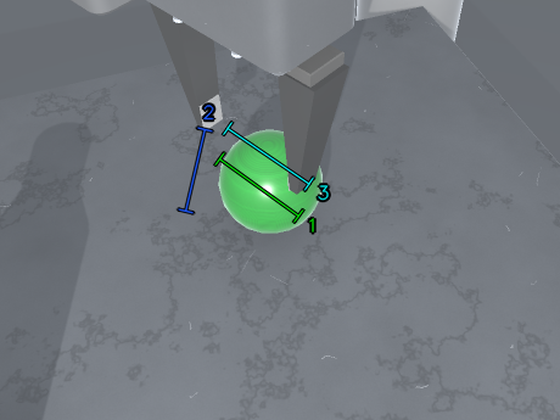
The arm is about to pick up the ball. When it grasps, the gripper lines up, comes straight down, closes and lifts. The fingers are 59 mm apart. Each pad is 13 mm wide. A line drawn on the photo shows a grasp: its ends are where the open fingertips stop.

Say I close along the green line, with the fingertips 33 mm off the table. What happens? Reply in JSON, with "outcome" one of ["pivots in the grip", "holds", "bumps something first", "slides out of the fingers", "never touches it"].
{"outcome": "holds"}
